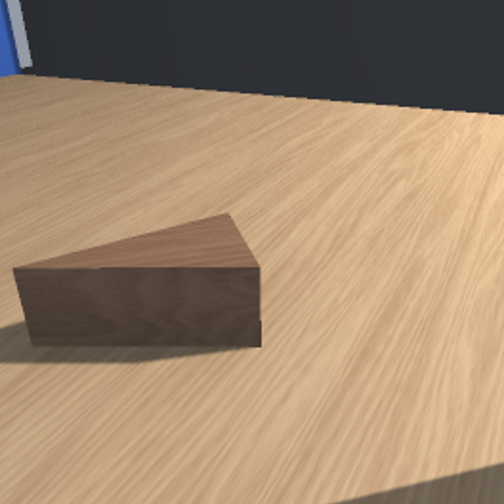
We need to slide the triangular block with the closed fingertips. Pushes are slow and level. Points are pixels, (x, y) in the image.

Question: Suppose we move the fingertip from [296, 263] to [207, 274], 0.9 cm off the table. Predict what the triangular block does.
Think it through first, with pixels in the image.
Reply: In the image, it goes mostly left.
The center of mass is at [173, 286]. Projected to the push's height, it's at [175, 305].
The push's line passes above the center of mass.
Pushing left, above the center of mass, turns it counterclockwise.
Answer: It slides, and turns counterclockwise by about 10° (seen from above).
